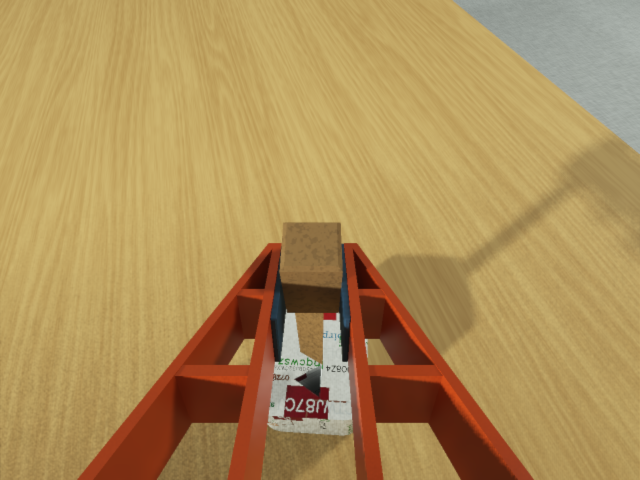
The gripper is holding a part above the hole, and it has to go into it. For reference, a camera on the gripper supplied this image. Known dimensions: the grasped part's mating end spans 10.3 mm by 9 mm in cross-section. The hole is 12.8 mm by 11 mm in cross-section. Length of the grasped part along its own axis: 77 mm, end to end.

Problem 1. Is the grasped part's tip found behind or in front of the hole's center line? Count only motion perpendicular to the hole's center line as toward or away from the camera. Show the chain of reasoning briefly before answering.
Tip at (315, 352), hole at (311, 379)
Gap along the axis ≈ 9.6 mm
Pushed straight in, it lands at (316, 359)
Its miss has a component of 18.7 px away from the viewer
Scale that way ≈ 2.44 px/mm
Offset = 18.7 / 2.44 = 7.7 mm
=> Behind
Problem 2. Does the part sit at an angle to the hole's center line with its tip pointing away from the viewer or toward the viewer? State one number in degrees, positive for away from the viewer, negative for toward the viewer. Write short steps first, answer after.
If it were straight, the part would be seen about 19° from end-on
It's seen about 18° from end-on
Its back end leans 19 - 18 = 1° toward the viewer, so its tip points away from the viewer
=> 1
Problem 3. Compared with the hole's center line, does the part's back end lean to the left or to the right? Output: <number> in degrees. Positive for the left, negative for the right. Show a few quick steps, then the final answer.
Tip at (315, 352)
50 mm back along its center line: (313, 295)
If it were straight, that would be at (306, 294)
The difference has a component of 6.7 px to the right
At about 3.46 px/mm, that's 6.7 / 3.46 = 1.9 mm
Its back end leans asin(1.9 / 50) = 2° that way, so its tip points to the left
=> -2
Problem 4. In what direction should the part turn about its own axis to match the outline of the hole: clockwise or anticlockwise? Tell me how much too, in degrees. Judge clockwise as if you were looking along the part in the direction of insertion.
Clockwise, 4°
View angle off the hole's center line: 15°
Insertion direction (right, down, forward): [0.04, 0.58, 0.81]
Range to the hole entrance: 15.9 cm
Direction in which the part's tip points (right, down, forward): [0.00, 0.58, 0.82]
